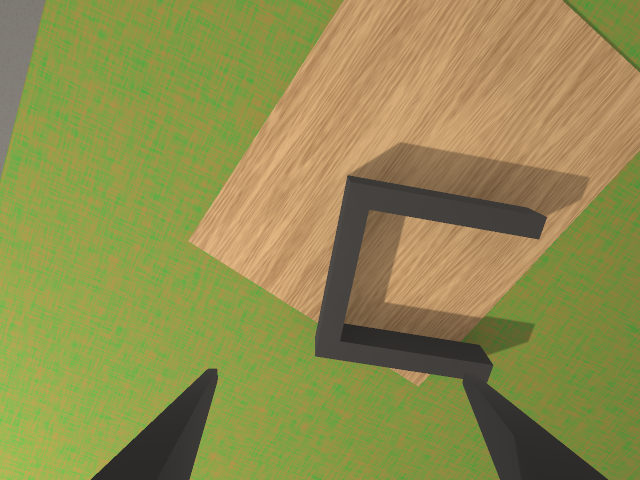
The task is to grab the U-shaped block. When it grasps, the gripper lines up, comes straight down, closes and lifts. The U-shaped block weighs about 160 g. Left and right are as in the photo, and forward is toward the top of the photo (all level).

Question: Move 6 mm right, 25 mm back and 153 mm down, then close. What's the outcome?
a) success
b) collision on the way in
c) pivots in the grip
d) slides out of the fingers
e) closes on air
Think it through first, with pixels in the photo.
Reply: Open fingertips: (276, 274) and (398, 277)
Their height above the table: 19 mm
Way in: clear.
The fingers overlap it by 9 mm from their tips.
Width at the pads: 17 mm
Once gripped, the pads press on it about 10° from head-on.
Weight: about 160 g
Center of mass: (398, 279), 44 mm horizontally from the middle of where it's gripped
The pads can hold that.
Answer: a
